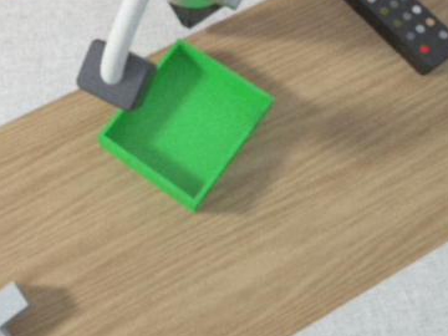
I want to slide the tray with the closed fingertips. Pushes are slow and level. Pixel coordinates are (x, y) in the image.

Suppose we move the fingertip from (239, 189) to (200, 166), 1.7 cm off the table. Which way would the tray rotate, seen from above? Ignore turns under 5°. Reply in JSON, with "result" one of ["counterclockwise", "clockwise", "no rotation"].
{"result": "clockwise"}
